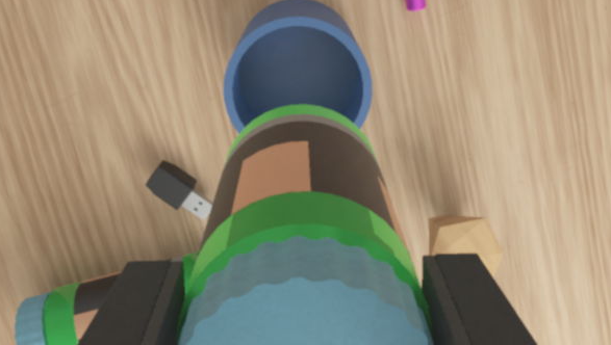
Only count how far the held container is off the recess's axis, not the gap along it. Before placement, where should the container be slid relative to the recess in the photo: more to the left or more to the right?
It should be slid more to the left.

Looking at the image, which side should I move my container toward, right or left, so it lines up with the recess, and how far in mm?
Left, 0.7 mm

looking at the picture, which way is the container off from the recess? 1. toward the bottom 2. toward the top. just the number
1
